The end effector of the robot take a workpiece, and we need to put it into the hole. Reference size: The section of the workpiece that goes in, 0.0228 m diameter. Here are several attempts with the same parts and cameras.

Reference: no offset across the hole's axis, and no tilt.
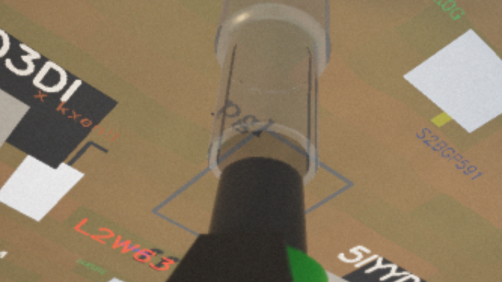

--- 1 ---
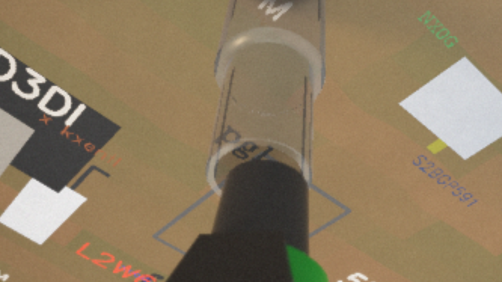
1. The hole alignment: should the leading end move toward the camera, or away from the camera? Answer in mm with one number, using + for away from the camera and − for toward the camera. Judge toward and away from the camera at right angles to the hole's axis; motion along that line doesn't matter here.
+5.9
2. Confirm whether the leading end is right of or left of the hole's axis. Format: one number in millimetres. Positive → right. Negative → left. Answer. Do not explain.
+2.2
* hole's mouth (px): (258, 177)

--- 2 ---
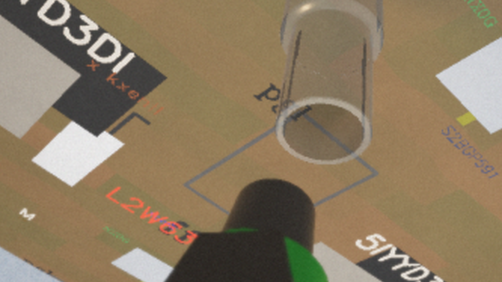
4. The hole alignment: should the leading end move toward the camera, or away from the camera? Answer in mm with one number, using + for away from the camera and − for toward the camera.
+0.9
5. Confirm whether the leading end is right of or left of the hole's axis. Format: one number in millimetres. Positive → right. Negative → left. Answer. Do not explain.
-10.3
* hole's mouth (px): (323, 133)
